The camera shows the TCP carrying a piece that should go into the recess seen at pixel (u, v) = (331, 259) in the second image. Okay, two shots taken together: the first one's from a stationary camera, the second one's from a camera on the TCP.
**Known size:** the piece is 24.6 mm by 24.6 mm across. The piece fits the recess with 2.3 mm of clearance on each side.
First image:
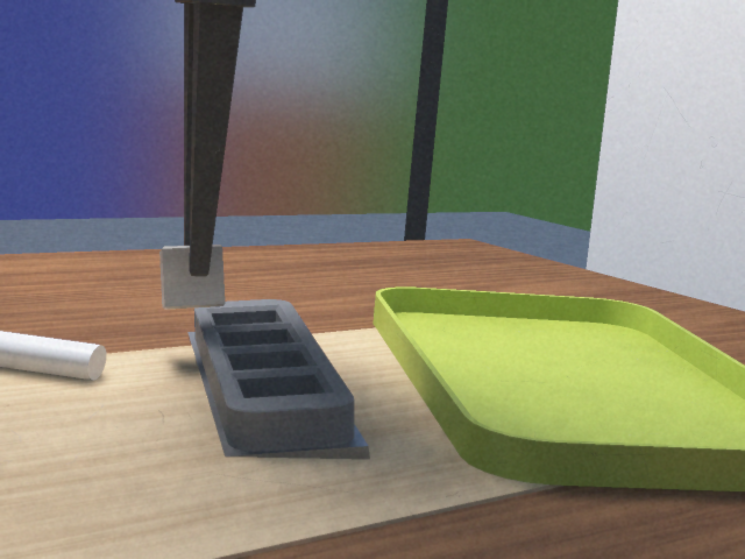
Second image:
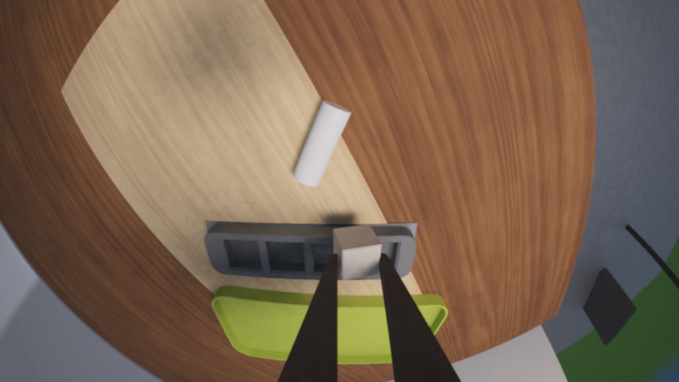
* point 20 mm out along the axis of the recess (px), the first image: [255, 287]
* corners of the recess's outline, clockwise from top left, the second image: [311, 244], [351, 244], [349, 273], [313, 273]
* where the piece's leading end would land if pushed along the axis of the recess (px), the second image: [349, 233]
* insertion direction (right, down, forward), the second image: [-0.01, -0.41, 0.91]
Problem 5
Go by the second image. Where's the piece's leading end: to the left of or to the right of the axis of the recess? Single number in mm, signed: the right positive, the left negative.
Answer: 14.0
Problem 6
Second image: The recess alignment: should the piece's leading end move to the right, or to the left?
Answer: left
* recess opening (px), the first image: [256, 334]
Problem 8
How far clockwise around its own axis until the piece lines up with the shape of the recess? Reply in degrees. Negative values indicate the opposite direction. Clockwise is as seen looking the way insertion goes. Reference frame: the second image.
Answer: 0
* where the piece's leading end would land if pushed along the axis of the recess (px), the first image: [194, 330]
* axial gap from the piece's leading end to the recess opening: 9.6 mm
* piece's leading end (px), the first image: [193, 307]
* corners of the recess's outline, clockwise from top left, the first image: [218, 328], [286, 324], [297, 341], [225, 345]
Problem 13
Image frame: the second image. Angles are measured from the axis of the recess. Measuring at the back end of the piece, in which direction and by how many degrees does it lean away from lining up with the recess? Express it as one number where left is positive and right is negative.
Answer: -13°
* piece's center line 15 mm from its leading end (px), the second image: [356, 253]
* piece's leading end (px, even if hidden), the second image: [350, 240]
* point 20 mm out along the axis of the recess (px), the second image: [331, 277]
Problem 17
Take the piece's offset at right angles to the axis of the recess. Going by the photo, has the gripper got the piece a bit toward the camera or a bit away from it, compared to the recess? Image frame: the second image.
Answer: A bit toward the camera, 24.5 mm.
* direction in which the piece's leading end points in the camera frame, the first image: [0.05, 1.00, -0.02]
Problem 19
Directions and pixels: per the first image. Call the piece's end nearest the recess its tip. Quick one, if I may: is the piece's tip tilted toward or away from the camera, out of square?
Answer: Toward
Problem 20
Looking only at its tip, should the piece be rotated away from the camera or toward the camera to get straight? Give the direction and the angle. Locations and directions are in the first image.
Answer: Away from the camera, 13°
